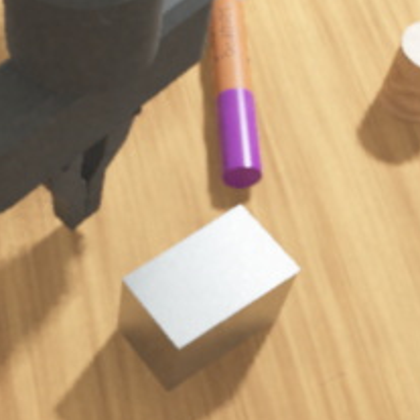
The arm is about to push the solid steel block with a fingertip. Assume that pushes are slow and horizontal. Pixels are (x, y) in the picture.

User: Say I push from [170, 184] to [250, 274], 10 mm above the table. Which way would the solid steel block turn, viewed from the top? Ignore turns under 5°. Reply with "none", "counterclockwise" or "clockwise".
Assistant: clockwise
